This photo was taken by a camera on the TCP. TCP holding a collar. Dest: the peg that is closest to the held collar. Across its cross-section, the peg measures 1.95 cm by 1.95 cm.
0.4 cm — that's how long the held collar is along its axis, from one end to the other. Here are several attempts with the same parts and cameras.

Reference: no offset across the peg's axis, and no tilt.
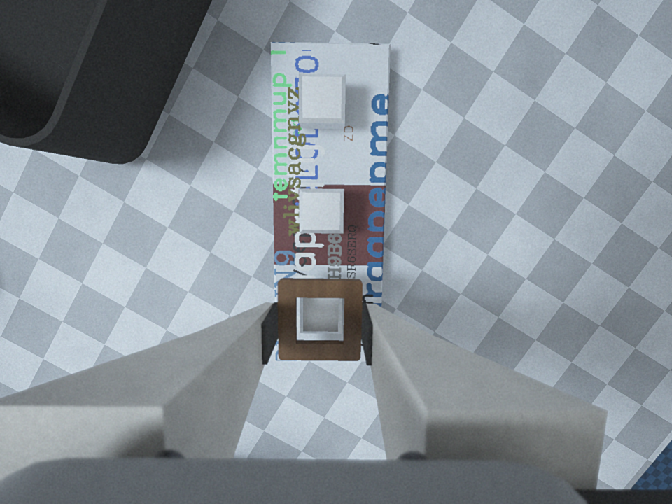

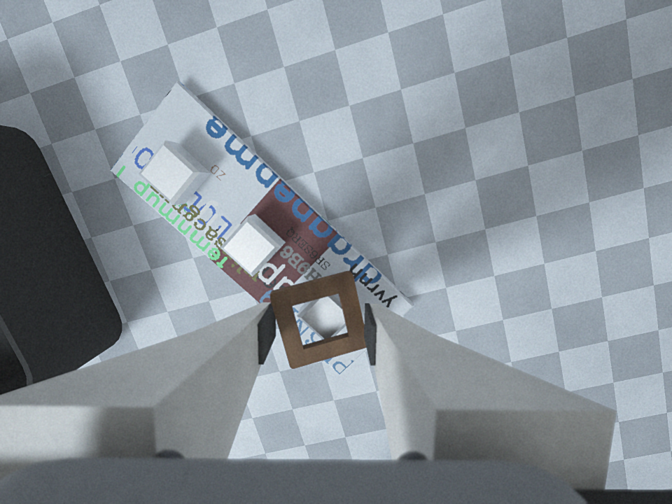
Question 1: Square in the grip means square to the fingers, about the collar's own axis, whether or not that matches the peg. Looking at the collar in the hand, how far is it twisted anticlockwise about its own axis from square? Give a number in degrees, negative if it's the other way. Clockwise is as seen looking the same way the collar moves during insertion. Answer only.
13.5
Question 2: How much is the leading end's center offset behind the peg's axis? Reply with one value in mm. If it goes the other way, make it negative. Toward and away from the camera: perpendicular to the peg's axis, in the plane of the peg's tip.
-1.3
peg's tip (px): (325, 317)
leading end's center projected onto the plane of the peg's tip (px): (321, 314)

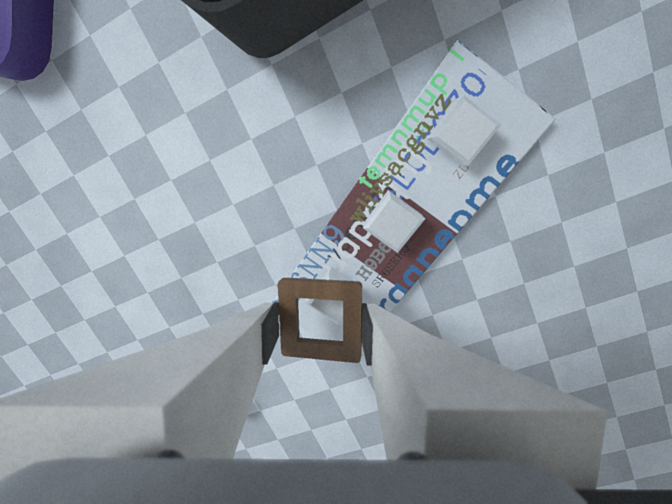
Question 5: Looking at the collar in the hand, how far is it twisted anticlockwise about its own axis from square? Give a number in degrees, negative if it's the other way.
1.2
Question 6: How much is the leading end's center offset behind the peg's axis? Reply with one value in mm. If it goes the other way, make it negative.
2.4
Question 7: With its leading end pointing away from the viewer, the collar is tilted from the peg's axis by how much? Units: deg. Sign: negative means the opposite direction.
2.2
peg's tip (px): (333, 301)
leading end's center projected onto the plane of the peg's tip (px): (325, 304)

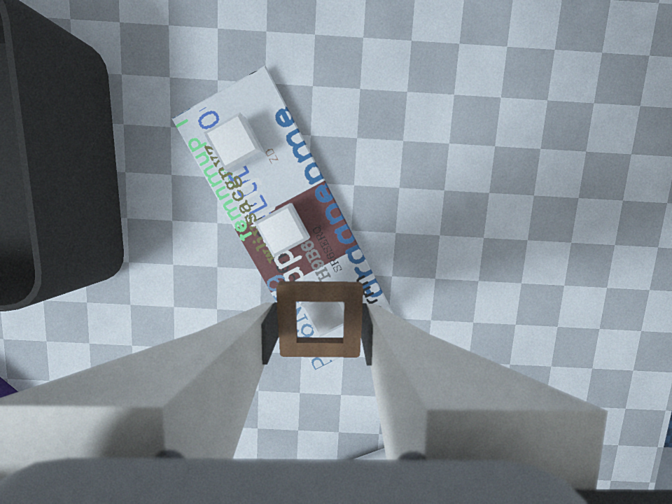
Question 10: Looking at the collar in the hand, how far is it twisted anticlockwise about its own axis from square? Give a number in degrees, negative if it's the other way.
0.0
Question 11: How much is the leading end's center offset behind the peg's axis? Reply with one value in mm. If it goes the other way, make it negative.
-4.4
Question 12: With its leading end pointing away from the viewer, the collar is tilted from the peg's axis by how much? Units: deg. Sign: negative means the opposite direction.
-12.6
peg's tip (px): (326, 314)
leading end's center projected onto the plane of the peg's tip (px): (321, 305)

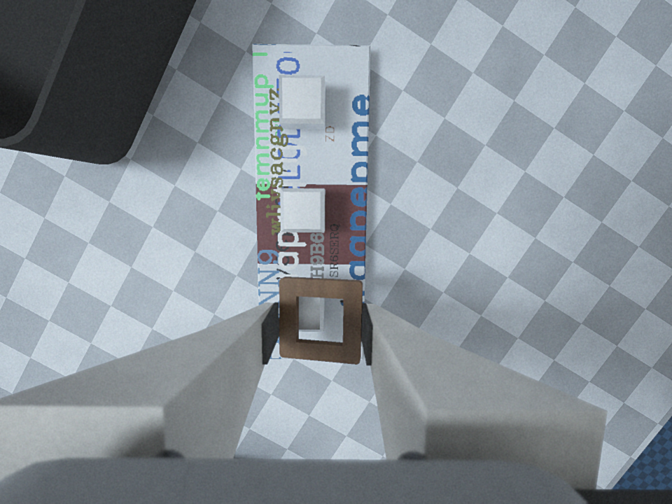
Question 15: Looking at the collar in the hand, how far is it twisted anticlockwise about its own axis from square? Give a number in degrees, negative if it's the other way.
-0.1
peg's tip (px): (302, 312)
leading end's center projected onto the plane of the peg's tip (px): (321, 313)

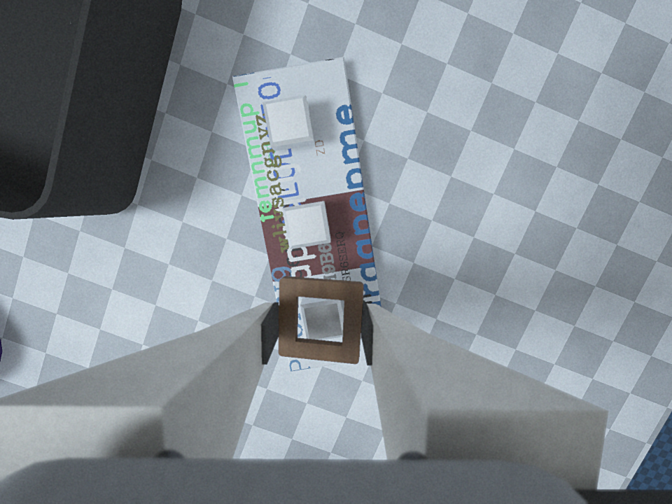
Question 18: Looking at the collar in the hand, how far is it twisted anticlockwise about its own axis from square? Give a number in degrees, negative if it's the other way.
-1.6
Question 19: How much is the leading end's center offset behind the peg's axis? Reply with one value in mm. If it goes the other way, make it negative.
-6.1
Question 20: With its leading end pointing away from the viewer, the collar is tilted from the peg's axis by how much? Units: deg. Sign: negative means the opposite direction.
-2.2
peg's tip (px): (323, 321)
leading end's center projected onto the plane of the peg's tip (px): (321, 309)

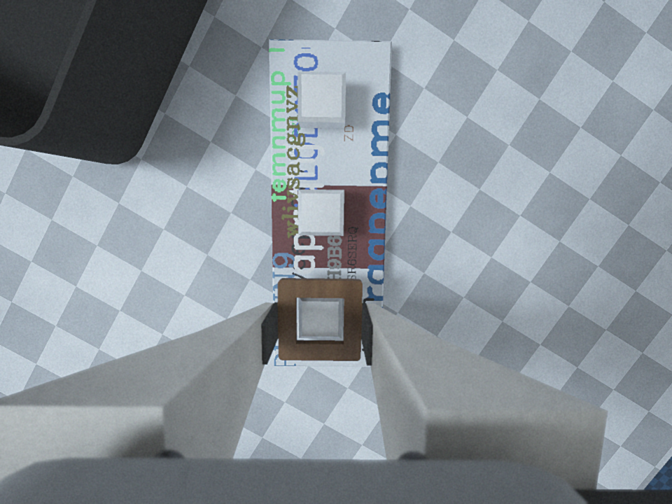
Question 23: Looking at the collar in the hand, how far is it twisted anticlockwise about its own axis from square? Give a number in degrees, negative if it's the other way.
0.0
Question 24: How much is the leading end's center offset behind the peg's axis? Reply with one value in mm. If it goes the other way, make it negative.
-0.6
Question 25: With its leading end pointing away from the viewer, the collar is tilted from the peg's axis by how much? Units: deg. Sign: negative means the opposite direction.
-0.1
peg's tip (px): (320, 319)
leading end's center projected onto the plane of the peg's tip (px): (320, 317)
